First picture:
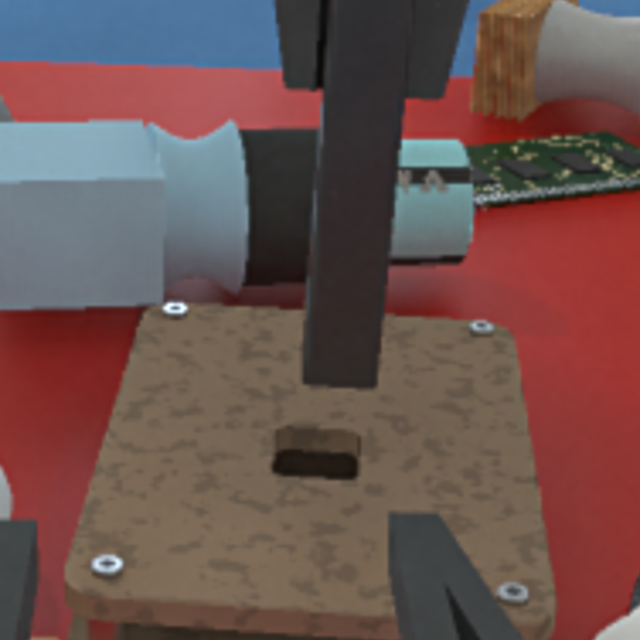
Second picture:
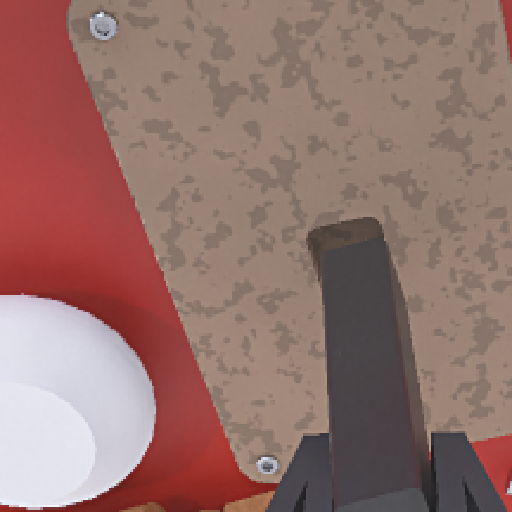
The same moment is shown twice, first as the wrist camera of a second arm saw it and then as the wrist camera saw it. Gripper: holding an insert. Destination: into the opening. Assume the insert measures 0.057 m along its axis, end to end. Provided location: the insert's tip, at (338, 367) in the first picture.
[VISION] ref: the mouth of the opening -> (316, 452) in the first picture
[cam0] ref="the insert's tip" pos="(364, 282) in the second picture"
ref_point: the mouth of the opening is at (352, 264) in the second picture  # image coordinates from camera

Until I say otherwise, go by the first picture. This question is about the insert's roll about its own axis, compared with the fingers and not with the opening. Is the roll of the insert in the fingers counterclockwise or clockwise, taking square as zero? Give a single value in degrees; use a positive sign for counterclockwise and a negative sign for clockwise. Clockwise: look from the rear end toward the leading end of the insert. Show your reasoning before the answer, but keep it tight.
Across its leading end, its midline runs from (301, 364) to (375, 369)
Square in the fingers, that would run from (302, 360) to (374, 373)
So it's rolled about 15° counterclockwise
Answer: +15

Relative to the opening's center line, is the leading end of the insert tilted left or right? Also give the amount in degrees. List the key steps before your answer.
Leading end at (338, 367)
30 mm back along its center line: (356, 161)
If it were straight, that would be at (352, 161)
The difference has a component of 5.0 px right
At about 7.54 px/mm, that's 5.0 / 7.54 = 0.7 mm
Its rear end leans asin(0.7 / 30) = 1° that way, so its leading end points left
Answer: 1 degree left

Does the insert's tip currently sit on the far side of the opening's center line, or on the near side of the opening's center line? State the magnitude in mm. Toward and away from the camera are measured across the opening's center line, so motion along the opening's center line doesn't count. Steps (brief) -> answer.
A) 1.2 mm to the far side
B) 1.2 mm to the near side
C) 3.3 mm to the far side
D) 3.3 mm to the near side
The first picture: leading end at (338, 367), opening at (316, 452)
The second picture: leading end at (364, 282), opening at (352, 264)
Let g be the gap along the axis, d the offset away from the first picture's camera, and s the offset to the right in the first picture
s ≈ 2.4 mm
In the first picture it looks 12.1 mm out along the axis: 0.89 g + 0.45 d = 12.1
In the second picture it looks 2.9 mm out along the axis: 0.51 g - 0.84 d - 0.17 s = 2.9
Solving: g = 11.9 mm, d = 3.3 mm
Answer: C

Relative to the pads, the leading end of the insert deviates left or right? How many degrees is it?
3 degrees left
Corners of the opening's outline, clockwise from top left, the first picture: (275, 425), (360, 430), (359, 481), (269, 475)
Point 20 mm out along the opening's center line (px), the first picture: (324, 322)
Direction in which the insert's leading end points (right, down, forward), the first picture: [-0.05, 0.90, 0.44]
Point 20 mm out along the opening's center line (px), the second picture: (355, 332)
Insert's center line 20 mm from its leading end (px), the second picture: (372, 356)
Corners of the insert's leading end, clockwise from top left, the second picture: (318, 253), (384, 235), (408, 310), (344, 327)
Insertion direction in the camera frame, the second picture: [-0.05, -0.58, 0.81]
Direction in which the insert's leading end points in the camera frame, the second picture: [-0.07, -0.57, 0.82]
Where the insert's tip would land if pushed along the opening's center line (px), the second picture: (361, 243)
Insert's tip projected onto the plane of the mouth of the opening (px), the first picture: (333, 443)
